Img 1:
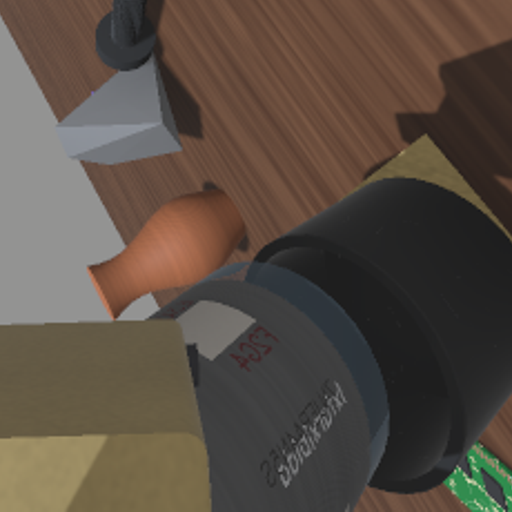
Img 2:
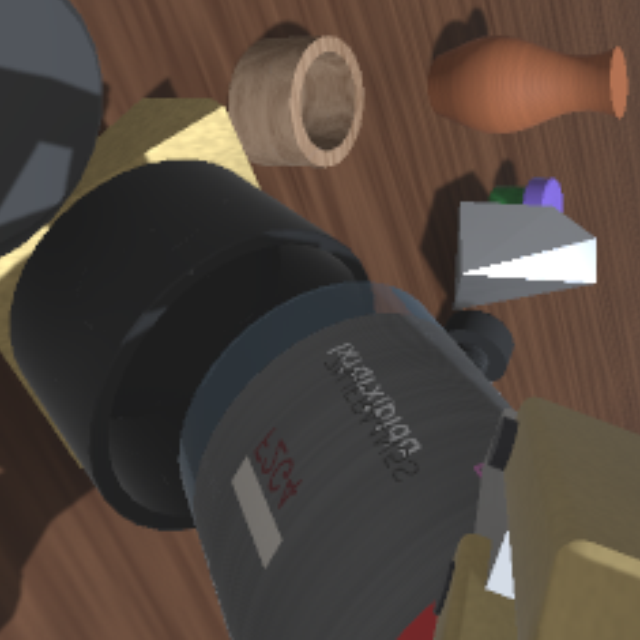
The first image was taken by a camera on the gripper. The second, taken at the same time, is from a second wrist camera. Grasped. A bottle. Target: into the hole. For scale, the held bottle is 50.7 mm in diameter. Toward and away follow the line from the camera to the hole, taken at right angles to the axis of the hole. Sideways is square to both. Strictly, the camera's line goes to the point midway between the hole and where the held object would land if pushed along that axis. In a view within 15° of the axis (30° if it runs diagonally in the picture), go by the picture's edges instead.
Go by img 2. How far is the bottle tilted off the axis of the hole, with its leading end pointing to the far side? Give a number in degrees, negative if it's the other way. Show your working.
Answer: If it were straight, the bottle would be seen about 48° from end-on
It's seen about 42° from end-on
Its back end leans 48 - 42 = 6° to the near side, so its leading end points to the far side
=> 6
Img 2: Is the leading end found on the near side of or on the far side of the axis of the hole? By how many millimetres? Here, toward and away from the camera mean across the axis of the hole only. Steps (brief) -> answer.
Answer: Img 2: leading end at [319, 402], hole at [251, 376]
Img 1: leading end at [279, 371], hole at [337, 359]
Let g be the gap along the axis, d the offset away from img 2's camera, and s the offset downward in img 2
s ≈ -4.6 mm
In img 2 it looks 12.7 mm out along the axis: 0.69 g + 0.73 d + 0.01 s = 12.7
In img 1 it looks -5.9 mm across the axis (down is positive): -0.99 d - 0.1 s = -5.9
Solving: g = 11.7 mm, d = 6.4 mm
=> Far side, 6.4 mm
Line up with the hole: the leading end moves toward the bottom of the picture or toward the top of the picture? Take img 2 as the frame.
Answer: Down
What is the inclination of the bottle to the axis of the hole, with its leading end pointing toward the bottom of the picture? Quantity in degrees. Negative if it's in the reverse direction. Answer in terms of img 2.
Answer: -11
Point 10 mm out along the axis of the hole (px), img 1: [313, 381]
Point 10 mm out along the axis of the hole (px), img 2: [278, 402]
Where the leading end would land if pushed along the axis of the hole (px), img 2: [286, 372]
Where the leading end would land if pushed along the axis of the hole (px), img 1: [309, 346]
